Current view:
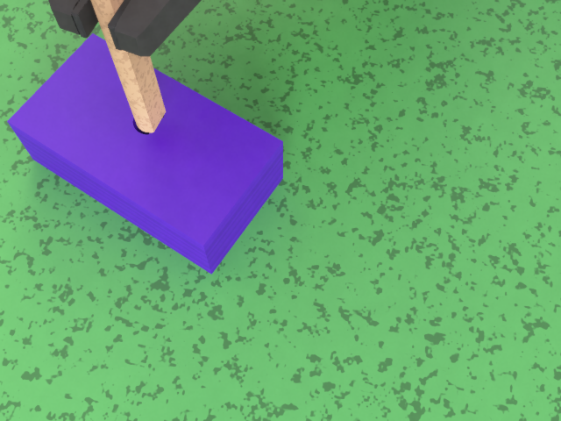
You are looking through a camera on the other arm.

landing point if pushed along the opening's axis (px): (155, 129)
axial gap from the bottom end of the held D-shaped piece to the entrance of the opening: 5 mm
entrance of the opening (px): (149, 120)
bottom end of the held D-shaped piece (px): (151, 118)
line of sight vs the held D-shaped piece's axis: 34°

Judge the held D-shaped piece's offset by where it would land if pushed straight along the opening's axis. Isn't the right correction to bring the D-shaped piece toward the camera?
No

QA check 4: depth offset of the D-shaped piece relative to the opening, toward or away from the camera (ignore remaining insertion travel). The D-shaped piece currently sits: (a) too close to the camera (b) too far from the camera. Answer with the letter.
a

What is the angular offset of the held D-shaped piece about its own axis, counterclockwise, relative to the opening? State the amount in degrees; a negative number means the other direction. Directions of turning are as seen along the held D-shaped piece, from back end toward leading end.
11

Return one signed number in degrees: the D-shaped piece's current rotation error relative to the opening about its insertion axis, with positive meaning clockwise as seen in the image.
-11

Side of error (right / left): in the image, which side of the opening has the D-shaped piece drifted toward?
Right
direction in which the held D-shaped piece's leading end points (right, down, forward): [0.01, 0.42, 0.91]
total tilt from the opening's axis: 0°
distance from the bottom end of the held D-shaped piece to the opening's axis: 3 mm
